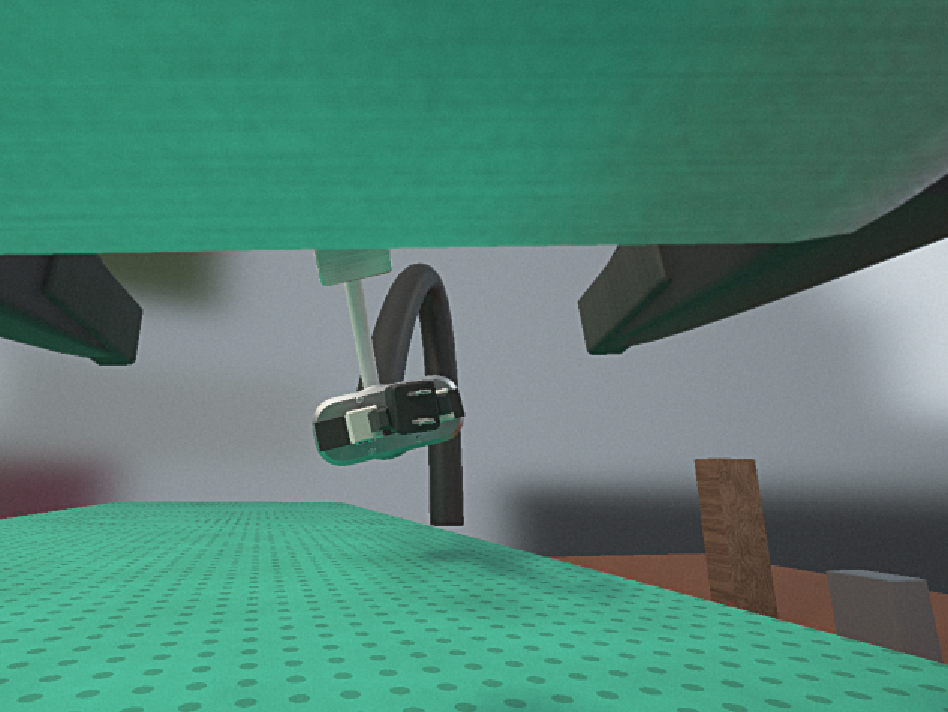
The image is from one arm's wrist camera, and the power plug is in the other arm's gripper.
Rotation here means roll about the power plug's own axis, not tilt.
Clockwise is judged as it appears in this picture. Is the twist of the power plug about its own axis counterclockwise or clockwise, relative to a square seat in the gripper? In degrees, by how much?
5.5° clockwise
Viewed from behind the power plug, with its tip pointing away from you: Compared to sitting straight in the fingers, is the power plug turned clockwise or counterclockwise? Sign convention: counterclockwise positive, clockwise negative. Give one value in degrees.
+5.5
